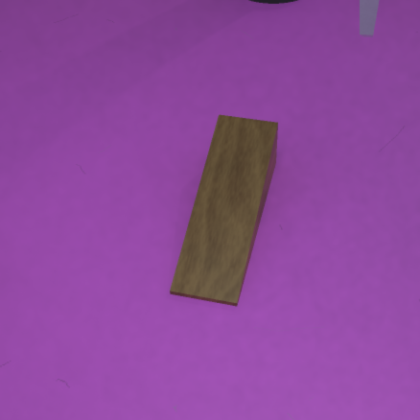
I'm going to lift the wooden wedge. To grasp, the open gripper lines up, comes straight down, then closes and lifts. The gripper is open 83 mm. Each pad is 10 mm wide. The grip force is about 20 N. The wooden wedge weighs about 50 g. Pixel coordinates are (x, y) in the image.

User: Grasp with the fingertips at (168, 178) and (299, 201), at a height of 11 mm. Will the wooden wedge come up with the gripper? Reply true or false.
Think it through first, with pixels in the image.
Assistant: Way in: clear.
The fingers overlap it by 14 mm from their tips.
Width at the pads: 37 mm
Once gripped, the pads press on it head-on.
Weight: about 50 g
Center of mass: (233, 190), 1 mm horizontally from the middle of where it's gripped
The pads can hold that.
Answer: true
